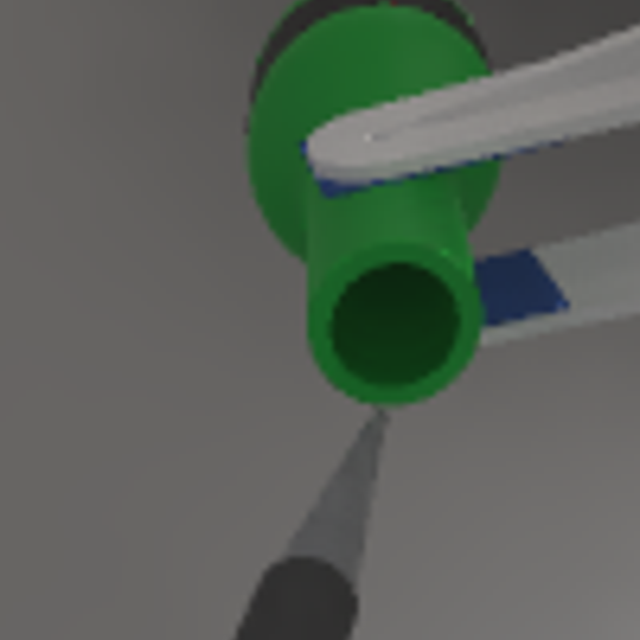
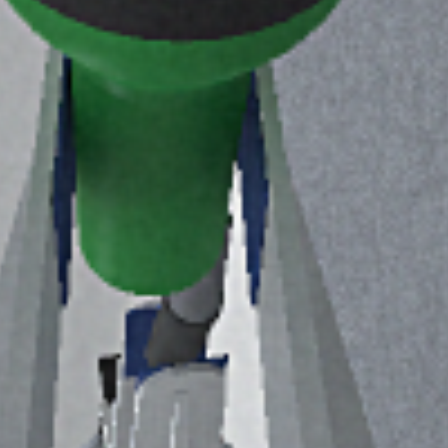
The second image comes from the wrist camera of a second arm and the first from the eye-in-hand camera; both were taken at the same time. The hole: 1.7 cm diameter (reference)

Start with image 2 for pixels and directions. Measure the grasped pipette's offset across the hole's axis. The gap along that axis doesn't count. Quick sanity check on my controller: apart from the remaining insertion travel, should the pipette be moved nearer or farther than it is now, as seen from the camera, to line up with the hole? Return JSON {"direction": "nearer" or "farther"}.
{"direction": "nearer"}
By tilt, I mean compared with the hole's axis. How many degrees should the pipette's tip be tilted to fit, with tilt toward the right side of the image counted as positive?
-4°
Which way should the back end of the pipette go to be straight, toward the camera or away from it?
Toward the camera, by 12°.
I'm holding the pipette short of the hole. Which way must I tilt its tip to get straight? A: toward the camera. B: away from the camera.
B
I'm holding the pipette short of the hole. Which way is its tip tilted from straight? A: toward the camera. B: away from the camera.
A
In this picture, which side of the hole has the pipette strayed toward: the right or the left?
It has strayed toward the right.
